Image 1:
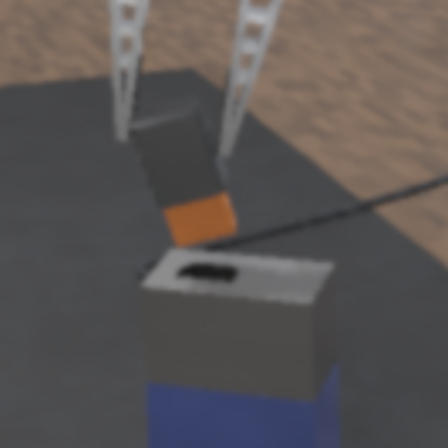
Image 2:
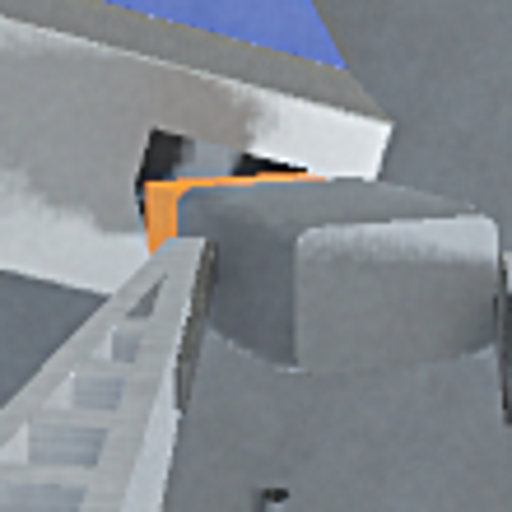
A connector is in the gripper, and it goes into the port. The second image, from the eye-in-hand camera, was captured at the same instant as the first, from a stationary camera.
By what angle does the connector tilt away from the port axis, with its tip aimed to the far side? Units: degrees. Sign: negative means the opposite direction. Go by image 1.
7

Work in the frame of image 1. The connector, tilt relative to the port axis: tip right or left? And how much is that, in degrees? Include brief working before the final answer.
Tip at x=207, y=230
50 mm back along its center line: x=164, y=113
If it were straight, that would be at x=200, y=100
The difference has a component of 36.4 px left
At about 2.83 px/mm, that's 36.4 / 2.83 = 12.9 mm
Its back end leans asin(12.9 / 50) = 15° that way, so its tip points right
Final answer: Right, 15°

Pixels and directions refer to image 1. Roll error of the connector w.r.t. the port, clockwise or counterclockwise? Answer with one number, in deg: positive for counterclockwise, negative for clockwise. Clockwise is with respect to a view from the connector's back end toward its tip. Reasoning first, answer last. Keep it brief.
Across its tip, its midline runs from x=178, y=238 to x=236, y=223
Matched to the port, that would run from x=179, y=233 to x=234, y=227
So it's rolled about 15° counterclockwise
Final answer: 15

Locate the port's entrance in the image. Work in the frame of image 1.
x=209, y=271

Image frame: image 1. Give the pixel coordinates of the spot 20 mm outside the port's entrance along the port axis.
x=206, y=221

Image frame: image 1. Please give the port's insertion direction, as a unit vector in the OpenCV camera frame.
[0.05, 0.95, 0.29]

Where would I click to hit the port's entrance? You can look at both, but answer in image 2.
x=215, y=197

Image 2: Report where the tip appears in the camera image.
x=227, y=230

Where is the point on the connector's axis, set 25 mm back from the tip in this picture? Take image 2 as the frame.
x=302, y=258

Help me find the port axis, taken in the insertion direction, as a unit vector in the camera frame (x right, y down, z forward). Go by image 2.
[-0.15, -0.16, 0.98]

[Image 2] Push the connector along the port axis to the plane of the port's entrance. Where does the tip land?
x=215, y=197

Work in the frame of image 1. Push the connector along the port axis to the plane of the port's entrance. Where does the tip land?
x=209, y=271
